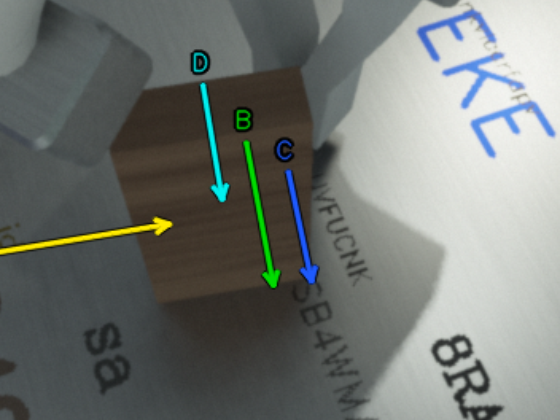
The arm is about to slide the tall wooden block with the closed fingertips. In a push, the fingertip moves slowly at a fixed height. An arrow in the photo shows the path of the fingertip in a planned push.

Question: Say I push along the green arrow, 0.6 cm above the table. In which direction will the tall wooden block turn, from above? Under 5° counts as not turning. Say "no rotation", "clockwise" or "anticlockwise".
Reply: clockwise
